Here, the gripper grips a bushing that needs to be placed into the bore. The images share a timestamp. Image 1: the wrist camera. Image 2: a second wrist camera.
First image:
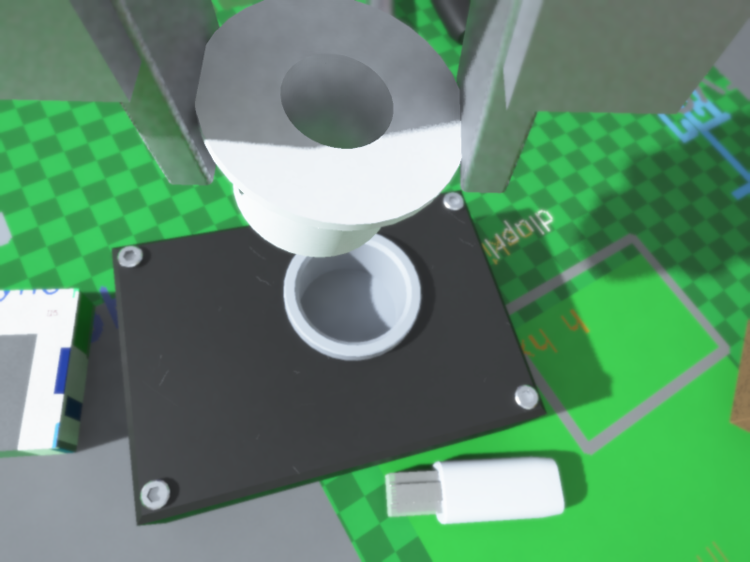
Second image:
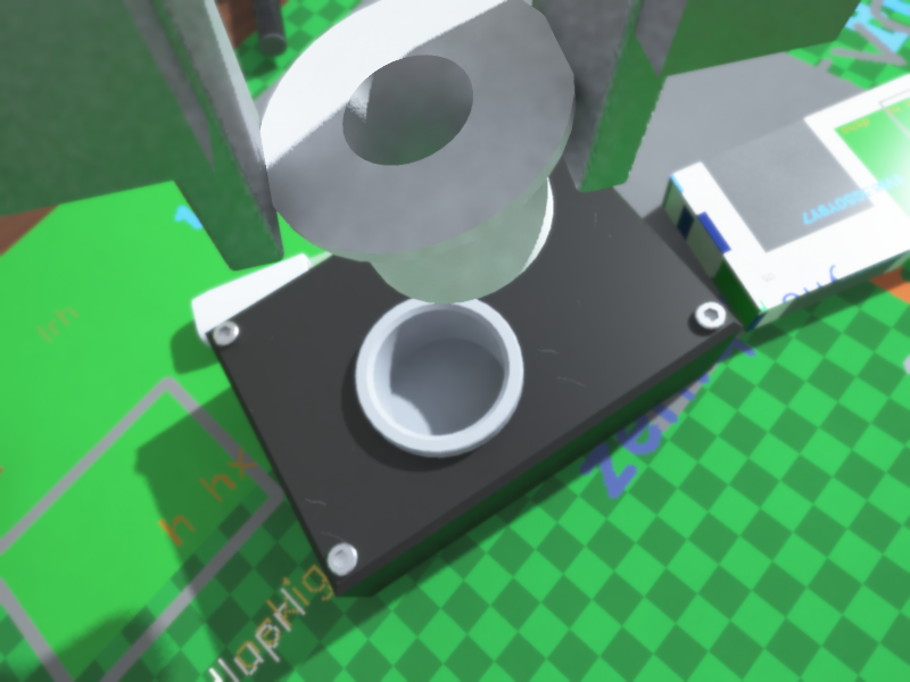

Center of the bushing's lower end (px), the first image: (314, 183)
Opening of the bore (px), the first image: (353, 288)
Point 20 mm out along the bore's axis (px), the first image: (361, 257)
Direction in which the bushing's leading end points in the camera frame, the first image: [-0.23, 0.34, 0.91]
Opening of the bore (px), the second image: (437, 368)
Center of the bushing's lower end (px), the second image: (456, 216)
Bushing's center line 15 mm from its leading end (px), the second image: (427, 154)
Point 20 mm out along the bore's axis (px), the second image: (421, 335)
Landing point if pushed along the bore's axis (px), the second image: (485, 343)
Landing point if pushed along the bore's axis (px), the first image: (309, 293)

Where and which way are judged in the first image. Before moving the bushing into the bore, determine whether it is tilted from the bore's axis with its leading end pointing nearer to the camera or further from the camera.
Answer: Further

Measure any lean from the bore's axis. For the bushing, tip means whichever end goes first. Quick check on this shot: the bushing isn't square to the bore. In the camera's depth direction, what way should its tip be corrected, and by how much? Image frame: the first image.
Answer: Toward the camera, 2°

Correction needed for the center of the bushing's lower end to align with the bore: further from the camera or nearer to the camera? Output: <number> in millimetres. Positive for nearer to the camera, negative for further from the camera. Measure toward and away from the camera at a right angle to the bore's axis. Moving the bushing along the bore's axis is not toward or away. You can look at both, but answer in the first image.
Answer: -3

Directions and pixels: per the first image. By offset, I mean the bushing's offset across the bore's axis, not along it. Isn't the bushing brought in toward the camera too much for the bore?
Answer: Yes

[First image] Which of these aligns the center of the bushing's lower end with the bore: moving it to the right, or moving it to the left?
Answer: Right

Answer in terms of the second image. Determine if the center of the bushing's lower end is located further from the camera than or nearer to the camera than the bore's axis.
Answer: Further

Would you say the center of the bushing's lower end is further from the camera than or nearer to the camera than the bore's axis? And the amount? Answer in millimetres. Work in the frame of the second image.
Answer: Further, 2 mm
